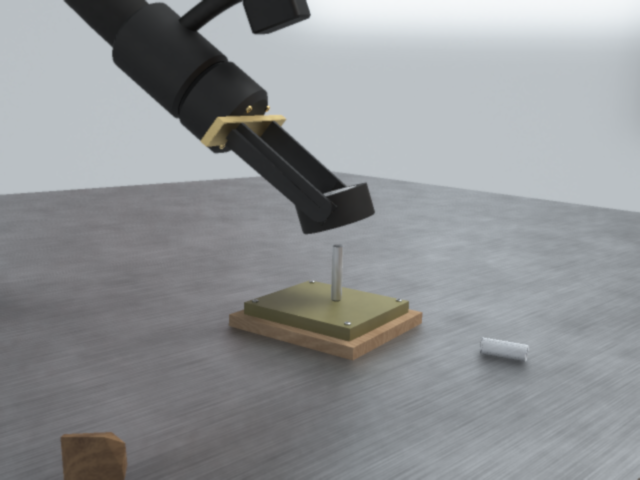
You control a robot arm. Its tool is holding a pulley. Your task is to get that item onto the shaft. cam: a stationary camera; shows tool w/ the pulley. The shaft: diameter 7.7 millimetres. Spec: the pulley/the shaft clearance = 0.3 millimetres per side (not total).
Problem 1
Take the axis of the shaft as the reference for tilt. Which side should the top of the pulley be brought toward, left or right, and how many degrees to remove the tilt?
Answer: Right, 18°

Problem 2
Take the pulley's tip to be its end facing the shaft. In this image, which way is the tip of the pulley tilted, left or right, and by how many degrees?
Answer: Right, 18 degrees

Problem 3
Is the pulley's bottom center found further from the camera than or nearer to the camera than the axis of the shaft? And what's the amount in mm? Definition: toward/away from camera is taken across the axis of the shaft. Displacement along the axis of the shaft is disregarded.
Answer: Hard to tell from this view: probably between 6.0 mm nearer and 9.0 mm further. I'd look again from closer, or from another side.

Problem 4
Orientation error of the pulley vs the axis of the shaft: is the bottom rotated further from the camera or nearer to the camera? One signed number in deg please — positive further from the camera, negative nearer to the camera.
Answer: -4

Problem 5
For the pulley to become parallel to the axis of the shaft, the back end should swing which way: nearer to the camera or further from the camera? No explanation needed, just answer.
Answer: nearer

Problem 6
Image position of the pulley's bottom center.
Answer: [339, 223]

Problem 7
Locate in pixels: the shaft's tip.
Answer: [338, 244]

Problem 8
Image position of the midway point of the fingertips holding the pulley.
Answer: [340, 210]

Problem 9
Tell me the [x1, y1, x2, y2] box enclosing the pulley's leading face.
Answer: [303, 212, 375, 234]

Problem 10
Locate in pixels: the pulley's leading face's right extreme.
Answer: [375, 213]

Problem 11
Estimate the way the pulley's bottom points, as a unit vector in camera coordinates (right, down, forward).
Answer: [0.28, 0.95, 0.11]

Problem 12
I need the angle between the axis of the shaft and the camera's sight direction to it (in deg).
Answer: 78 degrees

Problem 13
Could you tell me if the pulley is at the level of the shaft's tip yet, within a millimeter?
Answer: no

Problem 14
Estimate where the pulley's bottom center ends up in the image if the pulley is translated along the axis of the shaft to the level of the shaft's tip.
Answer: [338, 245]
